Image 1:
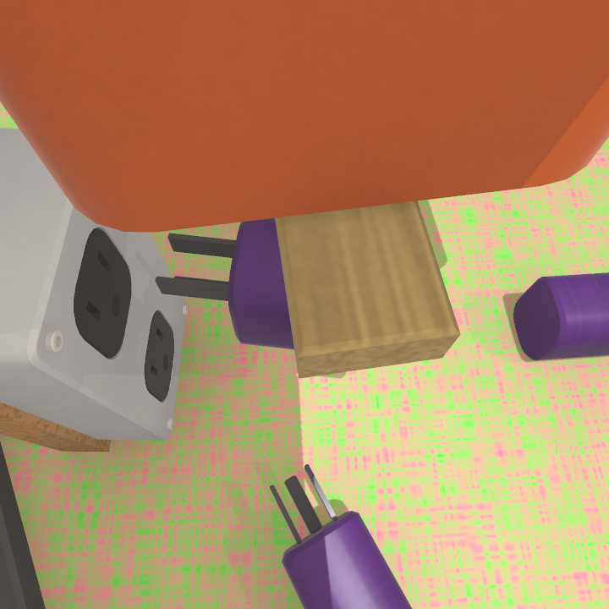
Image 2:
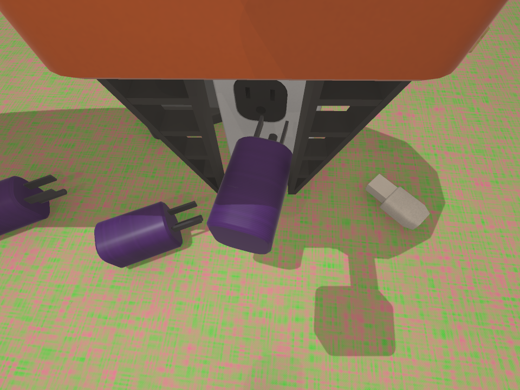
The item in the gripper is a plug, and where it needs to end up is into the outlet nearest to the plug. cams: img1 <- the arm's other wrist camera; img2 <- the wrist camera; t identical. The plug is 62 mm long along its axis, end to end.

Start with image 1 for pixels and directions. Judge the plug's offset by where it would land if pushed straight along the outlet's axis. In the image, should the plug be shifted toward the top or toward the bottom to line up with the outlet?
Toward the bottom

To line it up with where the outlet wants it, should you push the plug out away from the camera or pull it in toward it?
Pull in

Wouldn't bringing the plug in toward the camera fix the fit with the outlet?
Yes

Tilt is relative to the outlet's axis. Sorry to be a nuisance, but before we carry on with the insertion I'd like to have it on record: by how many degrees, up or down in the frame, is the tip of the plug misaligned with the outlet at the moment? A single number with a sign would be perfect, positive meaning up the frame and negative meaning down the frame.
+6°
